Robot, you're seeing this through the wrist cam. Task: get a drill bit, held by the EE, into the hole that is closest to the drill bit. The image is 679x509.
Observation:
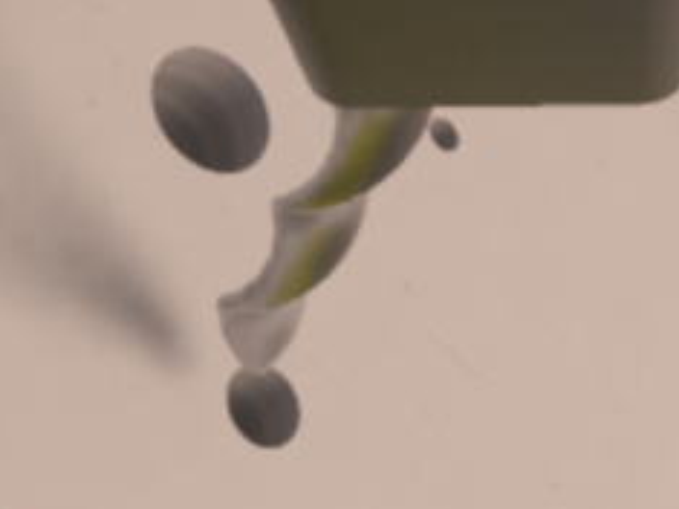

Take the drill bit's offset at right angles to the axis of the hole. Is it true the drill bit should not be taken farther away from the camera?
No

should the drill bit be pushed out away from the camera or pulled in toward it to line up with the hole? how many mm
pushed out away from the camera, 3.4 mm

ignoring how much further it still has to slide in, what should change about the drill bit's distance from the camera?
make it farther

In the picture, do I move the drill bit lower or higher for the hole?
Move it lower in the picture.

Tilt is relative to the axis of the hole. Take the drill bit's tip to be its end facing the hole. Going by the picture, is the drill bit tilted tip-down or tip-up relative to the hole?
tip-down

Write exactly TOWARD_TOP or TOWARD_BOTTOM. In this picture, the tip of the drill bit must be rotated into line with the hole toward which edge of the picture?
TOWARD_TOP

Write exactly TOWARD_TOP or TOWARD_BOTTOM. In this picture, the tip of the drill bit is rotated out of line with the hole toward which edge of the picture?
TOWARD_BOTTOM

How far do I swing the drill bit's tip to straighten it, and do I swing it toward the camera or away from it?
17°, toward the camera

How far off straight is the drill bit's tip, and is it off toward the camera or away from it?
17°, away from the camera

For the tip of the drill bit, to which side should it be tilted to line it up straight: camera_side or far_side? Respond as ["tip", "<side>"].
["tip", "camera_side"]
